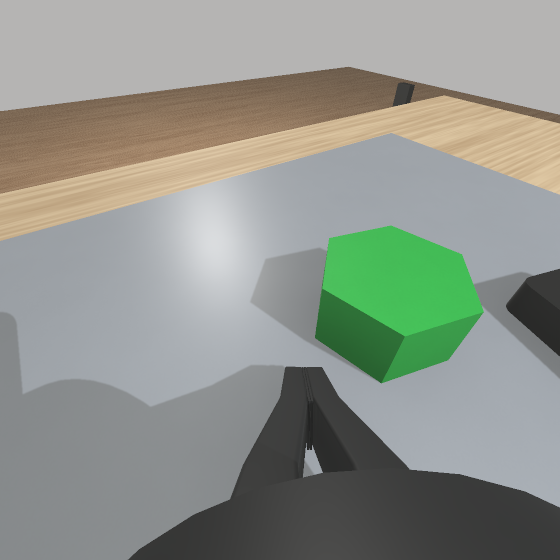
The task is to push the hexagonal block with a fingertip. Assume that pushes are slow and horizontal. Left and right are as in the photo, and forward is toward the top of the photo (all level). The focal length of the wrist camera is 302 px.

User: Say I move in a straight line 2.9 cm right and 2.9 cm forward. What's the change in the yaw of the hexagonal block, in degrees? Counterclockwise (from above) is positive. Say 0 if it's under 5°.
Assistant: 0

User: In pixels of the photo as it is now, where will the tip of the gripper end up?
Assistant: (363, 327)
